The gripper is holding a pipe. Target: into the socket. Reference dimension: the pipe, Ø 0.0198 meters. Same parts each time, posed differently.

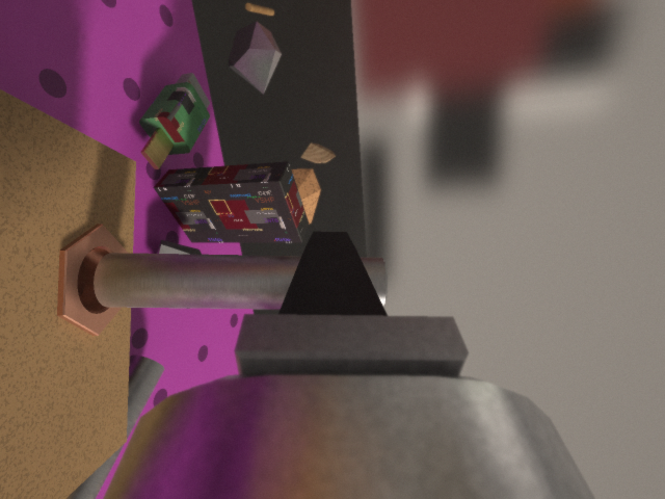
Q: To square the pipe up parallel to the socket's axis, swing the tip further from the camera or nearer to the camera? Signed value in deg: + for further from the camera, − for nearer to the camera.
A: 0
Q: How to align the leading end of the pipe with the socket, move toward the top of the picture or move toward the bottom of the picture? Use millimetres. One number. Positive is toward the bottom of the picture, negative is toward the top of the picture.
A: 0.0
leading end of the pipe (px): (111, 279)

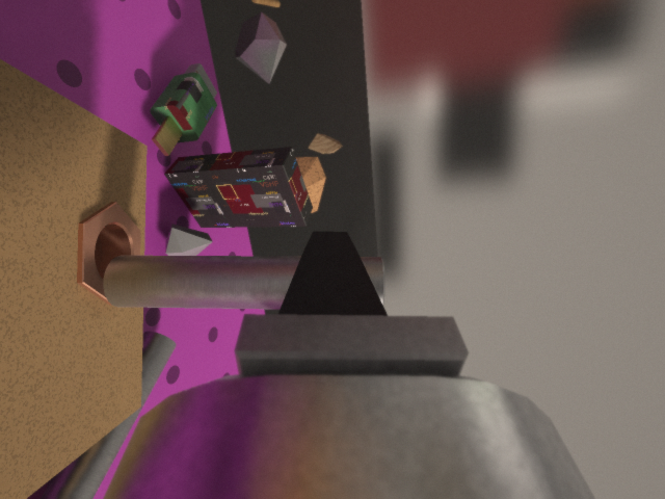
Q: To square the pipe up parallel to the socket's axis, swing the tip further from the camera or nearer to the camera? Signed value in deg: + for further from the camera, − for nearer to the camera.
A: -3
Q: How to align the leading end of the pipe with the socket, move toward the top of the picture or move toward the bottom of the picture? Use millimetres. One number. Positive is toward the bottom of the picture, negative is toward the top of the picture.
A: -10.8
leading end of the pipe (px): (121, 281)

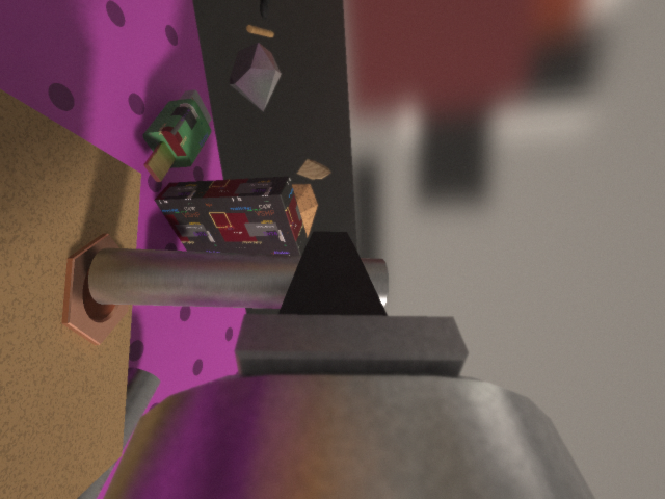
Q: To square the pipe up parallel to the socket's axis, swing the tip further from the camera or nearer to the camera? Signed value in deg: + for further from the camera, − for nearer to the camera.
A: +2
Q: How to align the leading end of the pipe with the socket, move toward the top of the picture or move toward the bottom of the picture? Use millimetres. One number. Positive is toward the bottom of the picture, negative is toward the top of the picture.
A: +4.6
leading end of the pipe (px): (105, 275)

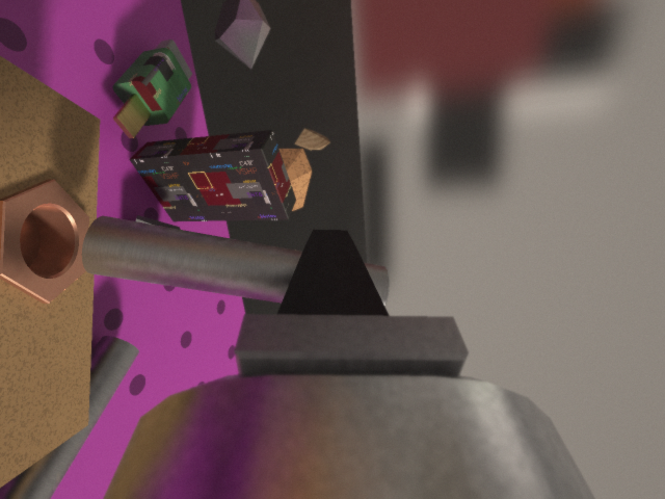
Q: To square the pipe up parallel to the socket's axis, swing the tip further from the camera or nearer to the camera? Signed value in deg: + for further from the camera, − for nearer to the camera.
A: +8
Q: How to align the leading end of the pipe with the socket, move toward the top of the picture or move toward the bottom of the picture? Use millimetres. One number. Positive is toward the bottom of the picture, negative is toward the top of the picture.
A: -1.0
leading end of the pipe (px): (99, 244)

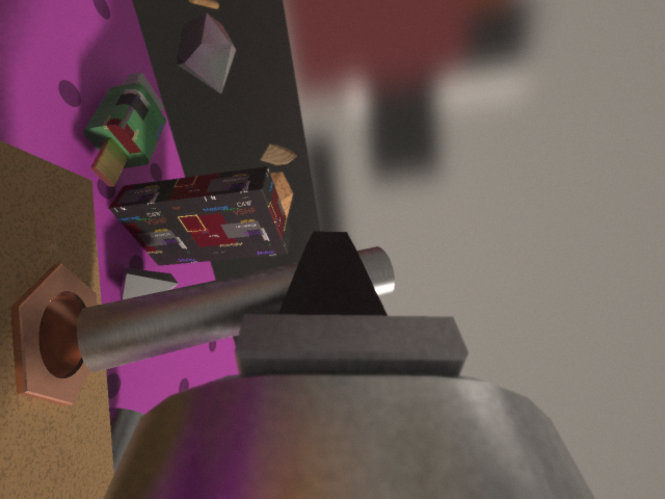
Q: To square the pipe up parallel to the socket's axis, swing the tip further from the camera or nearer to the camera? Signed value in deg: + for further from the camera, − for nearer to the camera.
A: +7
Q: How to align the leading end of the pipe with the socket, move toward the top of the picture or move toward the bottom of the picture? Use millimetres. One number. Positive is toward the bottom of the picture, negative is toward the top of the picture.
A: -2.4
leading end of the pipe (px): (91, 339)
